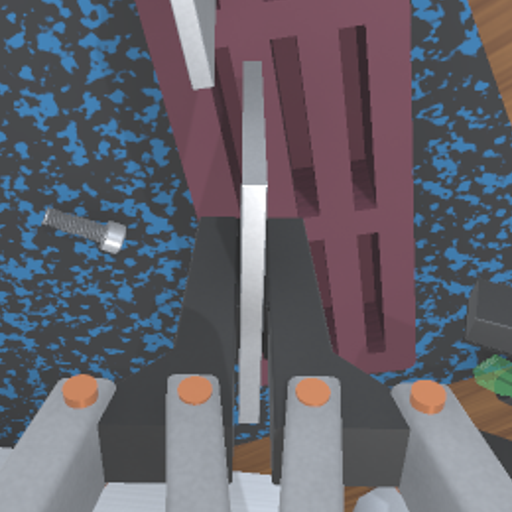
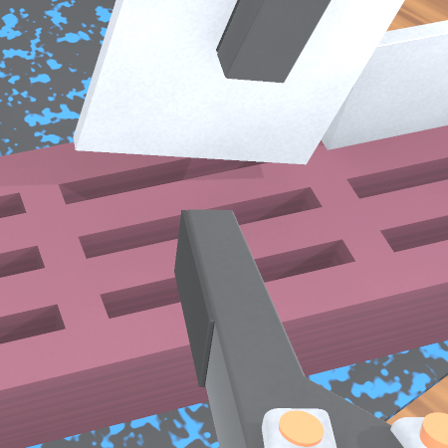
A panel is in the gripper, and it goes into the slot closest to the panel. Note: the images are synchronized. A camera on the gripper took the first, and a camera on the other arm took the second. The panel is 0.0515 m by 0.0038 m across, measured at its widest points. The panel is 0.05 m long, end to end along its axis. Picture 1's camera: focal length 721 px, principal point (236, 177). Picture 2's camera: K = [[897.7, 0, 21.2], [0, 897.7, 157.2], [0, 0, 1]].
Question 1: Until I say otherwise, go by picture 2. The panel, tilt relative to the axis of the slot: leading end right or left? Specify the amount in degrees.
8.6° left
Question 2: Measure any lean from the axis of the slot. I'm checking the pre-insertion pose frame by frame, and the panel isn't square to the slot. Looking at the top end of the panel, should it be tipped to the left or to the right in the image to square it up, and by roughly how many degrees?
To the left, about 8.6°
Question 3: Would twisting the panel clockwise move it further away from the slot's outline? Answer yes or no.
Yes
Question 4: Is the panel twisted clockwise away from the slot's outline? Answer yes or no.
Yes
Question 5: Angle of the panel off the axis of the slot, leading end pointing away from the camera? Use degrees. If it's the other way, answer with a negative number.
-5.1
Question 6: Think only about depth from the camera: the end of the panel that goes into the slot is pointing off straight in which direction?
Toward the camera
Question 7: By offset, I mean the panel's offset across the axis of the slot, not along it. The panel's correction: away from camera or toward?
Away from the camera.
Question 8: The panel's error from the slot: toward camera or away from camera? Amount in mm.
Toward camera, 2.3 mm.
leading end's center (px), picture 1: (250, 167)
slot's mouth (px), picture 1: (236, 145)
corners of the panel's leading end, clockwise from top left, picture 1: (243, 60), (261, 60), (256, 259), (240, 258)
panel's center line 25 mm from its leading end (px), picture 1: (250, 231)
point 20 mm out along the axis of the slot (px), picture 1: (237, 202)
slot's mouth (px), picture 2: (176, 170)
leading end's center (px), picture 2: (191, 151)
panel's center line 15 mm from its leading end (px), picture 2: (214, 100)
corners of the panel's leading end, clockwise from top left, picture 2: (72, 137), (300, 152), (305, 165), (75, 151)
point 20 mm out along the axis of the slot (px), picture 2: (190, 108)
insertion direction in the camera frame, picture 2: [-0.01, 0.65, 0.76]
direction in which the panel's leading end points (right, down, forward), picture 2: [-0.18, 0.68, 0.72]
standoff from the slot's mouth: 9.7 mm
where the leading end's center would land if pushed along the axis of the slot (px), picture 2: (184, 180)
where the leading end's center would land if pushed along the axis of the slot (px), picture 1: (249, 141)
